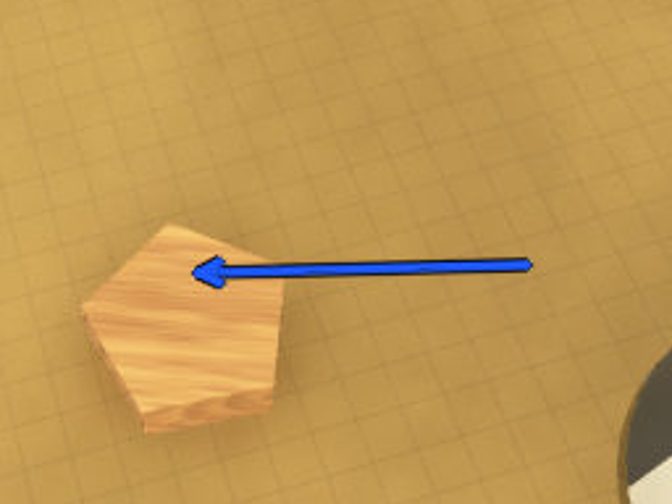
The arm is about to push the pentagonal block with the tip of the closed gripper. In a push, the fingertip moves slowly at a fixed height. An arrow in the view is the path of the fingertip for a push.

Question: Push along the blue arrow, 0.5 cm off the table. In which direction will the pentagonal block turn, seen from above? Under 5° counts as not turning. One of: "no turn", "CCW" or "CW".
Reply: CCW
